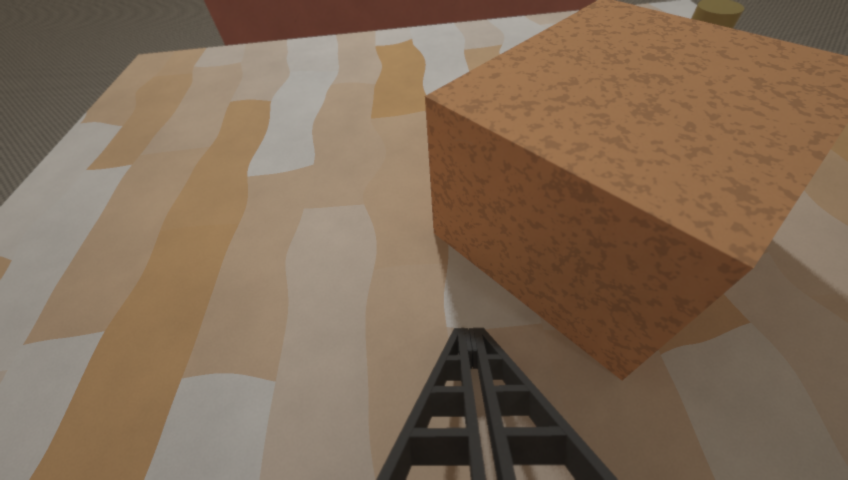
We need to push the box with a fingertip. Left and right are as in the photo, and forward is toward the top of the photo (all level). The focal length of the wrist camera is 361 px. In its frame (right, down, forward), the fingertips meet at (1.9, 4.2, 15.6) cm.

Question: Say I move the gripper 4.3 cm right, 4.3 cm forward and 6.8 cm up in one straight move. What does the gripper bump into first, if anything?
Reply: The box
